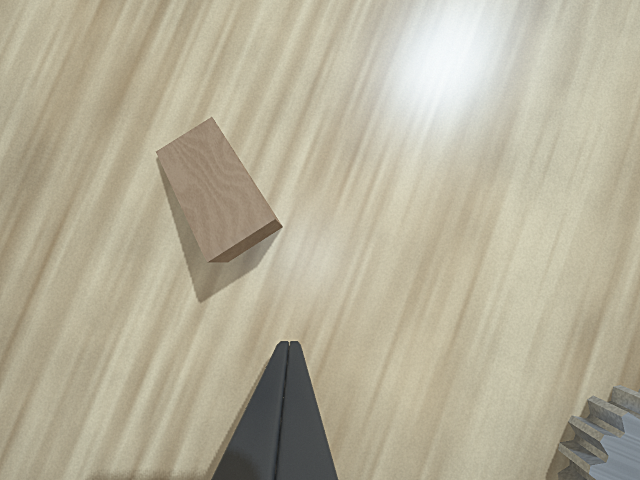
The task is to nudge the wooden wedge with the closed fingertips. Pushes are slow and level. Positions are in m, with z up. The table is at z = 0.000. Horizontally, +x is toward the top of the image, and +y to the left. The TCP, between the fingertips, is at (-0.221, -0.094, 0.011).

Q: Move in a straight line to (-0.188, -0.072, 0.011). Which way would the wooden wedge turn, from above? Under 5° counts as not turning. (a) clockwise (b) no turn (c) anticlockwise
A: a

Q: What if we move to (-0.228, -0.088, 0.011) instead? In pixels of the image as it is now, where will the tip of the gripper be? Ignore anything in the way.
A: (269, 368)

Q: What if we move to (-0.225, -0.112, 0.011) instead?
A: (346, 356)

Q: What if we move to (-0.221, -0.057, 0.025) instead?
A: (148, 356)
